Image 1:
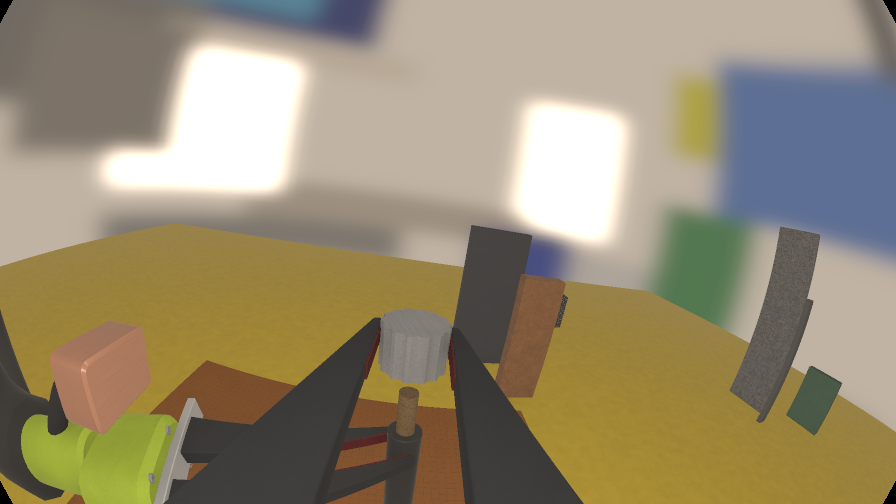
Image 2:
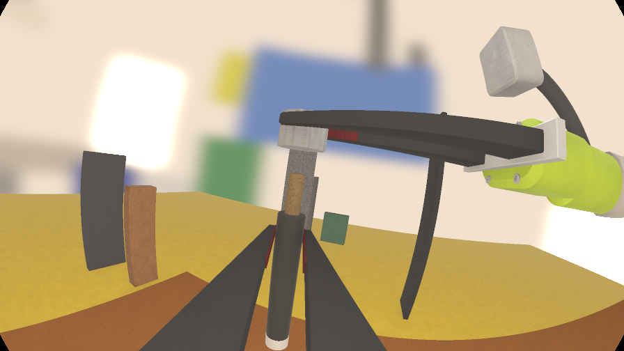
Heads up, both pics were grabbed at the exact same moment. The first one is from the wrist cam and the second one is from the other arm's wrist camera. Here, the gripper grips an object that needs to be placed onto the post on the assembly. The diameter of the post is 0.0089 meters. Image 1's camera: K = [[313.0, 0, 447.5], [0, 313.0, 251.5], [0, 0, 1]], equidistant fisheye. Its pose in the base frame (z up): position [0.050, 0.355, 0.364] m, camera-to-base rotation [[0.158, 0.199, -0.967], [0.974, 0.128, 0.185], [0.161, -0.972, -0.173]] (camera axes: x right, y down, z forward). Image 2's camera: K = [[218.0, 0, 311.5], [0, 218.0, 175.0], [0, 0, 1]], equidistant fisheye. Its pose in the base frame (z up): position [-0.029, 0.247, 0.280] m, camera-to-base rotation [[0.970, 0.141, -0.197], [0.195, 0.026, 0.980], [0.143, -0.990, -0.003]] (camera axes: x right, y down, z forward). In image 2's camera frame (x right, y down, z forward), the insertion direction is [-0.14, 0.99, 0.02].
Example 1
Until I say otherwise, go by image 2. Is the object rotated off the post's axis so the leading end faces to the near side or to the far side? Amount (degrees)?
0 deg
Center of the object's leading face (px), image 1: (412, 365)
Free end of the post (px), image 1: (409, 392)
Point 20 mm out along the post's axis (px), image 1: (413, 354)
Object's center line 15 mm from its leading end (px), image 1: (415, 333)
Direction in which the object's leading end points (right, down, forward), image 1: [-0.13, 0.98, 0.17]
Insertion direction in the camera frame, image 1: [-0.14, 0.97, 0.18]
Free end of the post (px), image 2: (297, 173)
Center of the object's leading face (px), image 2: (301, 148)
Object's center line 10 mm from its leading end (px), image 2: (303, 132)
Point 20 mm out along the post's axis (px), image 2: (302, 139)
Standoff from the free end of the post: 14.6 mm
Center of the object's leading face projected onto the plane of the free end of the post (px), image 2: (297, 173)
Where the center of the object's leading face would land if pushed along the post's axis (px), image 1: (409, 392)
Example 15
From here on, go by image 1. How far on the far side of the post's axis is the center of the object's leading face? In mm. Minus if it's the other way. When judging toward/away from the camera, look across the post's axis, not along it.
-0.1
